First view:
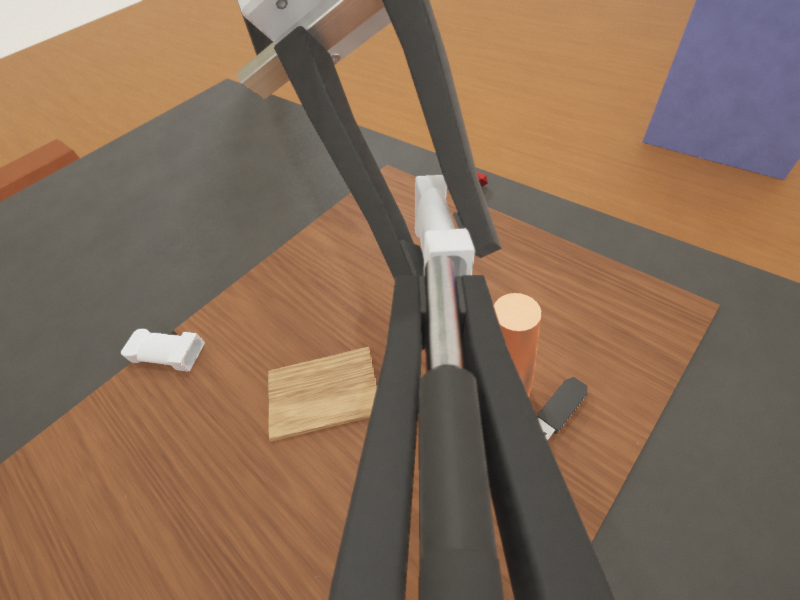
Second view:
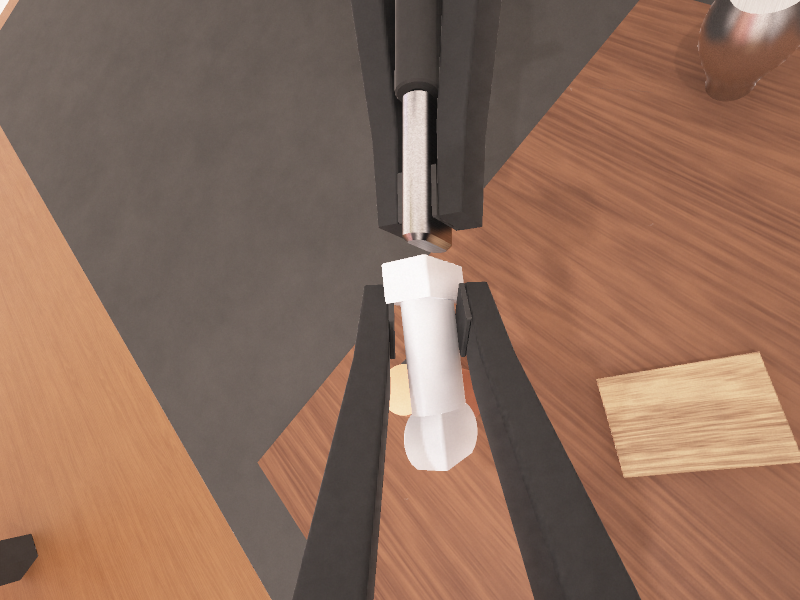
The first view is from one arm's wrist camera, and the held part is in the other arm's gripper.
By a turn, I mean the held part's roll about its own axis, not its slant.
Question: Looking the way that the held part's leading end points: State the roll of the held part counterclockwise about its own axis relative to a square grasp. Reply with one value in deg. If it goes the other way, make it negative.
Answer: 31
